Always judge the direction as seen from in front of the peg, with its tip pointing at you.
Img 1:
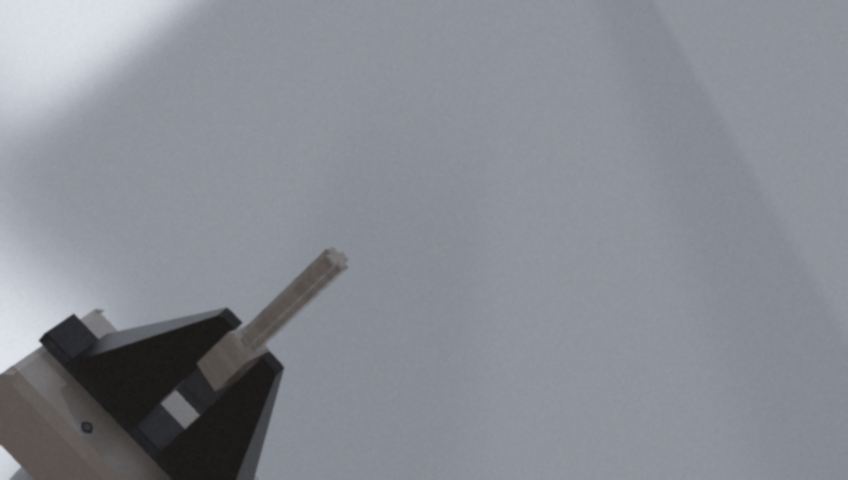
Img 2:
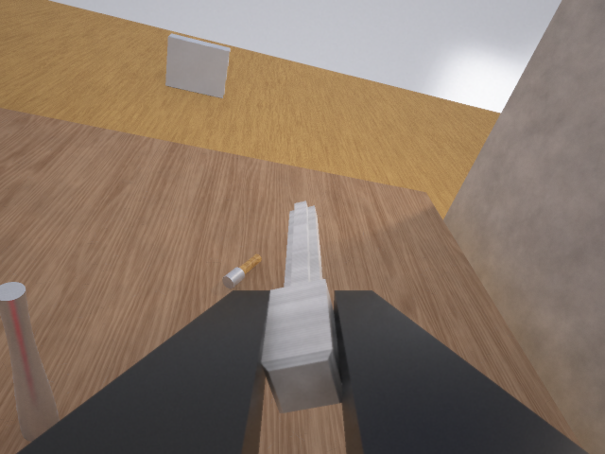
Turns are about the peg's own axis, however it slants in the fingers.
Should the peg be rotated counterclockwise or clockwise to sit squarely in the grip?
Counterclockwise

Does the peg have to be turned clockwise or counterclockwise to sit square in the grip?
Counterclockwise
